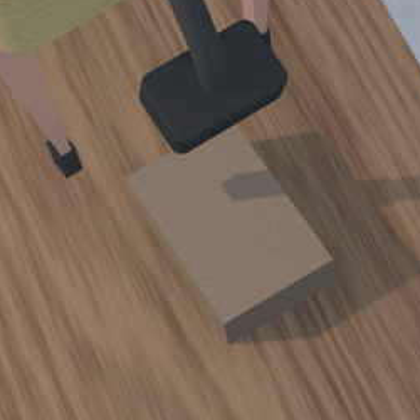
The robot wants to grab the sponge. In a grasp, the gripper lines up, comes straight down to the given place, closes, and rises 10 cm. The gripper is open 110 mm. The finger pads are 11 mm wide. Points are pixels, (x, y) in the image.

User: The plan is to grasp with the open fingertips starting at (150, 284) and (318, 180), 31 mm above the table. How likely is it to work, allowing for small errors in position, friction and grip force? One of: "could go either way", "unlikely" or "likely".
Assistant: could go either way
